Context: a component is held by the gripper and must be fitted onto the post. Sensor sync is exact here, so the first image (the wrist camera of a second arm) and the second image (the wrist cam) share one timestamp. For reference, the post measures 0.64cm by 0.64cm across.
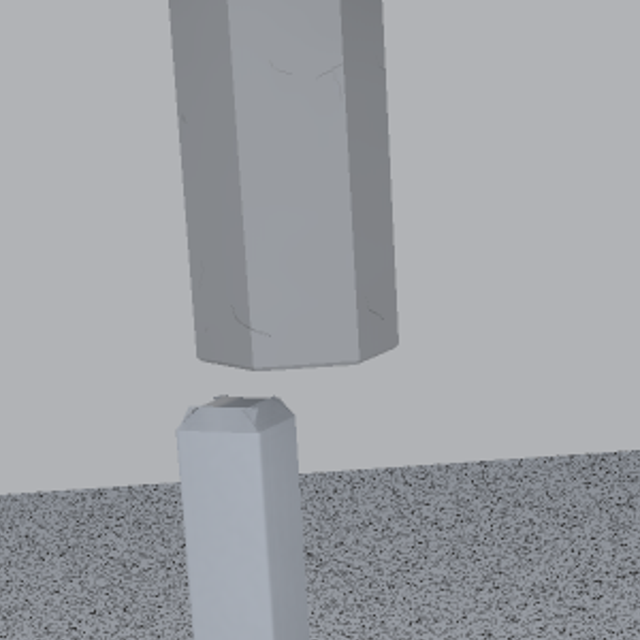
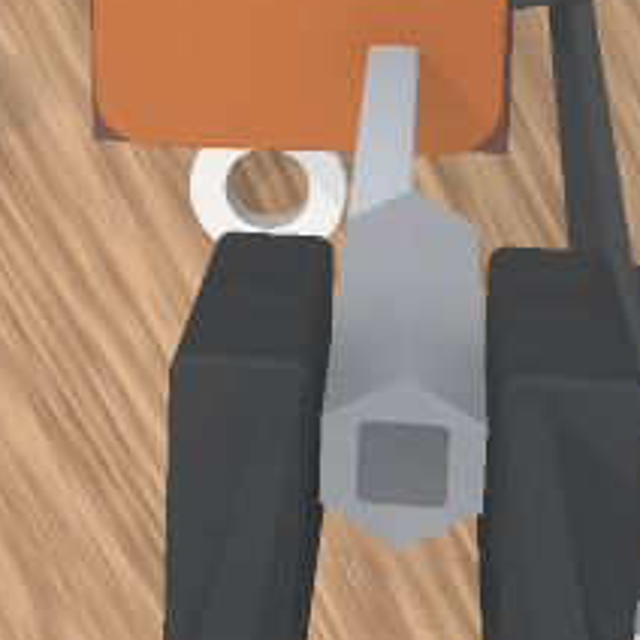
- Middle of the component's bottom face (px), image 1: (299, 354)
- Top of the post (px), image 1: (234, 402)
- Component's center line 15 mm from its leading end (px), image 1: (284, 133)
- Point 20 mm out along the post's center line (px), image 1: (212, 101)
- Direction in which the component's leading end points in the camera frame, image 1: [0.04, 0.96, 0.26]
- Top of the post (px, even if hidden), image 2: (375, 283)
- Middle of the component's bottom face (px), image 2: (410, 257)
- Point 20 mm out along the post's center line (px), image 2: (368, 367)
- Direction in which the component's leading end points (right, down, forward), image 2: [0.15, -0.26, 0.95]
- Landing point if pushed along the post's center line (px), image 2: (410, 247)
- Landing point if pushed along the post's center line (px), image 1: (301, 392)

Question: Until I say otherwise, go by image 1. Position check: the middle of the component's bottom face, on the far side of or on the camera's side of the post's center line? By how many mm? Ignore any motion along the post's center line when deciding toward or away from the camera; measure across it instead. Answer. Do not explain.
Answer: 2.0 mm to the far side

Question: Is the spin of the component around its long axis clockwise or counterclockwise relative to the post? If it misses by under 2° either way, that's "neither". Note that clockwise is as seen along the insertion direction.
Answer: neither

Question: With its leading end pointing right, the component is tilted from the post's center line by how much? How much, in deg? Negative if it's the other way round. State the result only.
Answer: 0

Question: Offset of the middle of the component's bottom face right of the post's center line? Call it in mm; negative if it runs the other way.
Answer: 4.6

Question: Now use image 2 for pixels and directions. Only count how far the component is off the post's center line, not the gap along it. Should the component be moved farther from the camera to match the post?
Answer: Yes
